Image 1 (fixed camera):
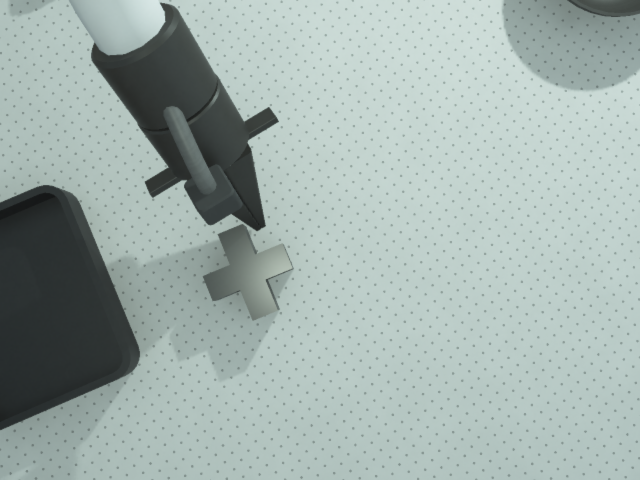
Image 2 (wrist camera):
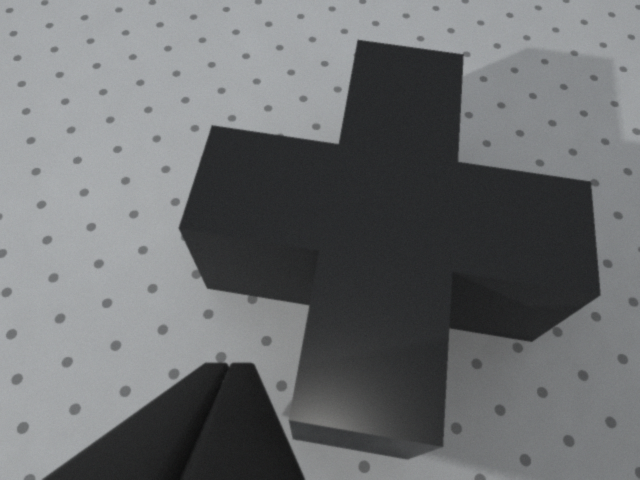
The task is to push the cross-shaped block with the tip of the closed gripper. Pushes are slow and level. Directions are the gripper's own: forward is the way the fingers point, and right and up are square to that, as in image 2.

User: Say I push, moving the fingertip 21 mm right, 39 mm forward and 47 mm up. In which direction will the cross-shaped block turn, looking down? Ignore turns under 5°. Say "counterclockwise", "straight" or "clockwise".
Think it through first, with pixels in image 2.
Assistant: The push goes from (231, 401) to (334, 149).
In image 2, it goes mostly up.
The center of mass is at (381, 240). Projected to the push's height, it's at (379, 245).
The push's line passes left of the center of mass.
Pushing up, left of the center of mass, turns it clockwise.
Answer: clockwise

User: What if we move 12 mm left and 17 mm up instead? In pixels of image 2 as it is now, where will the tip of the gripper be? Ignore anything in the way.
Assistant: (165, 318)
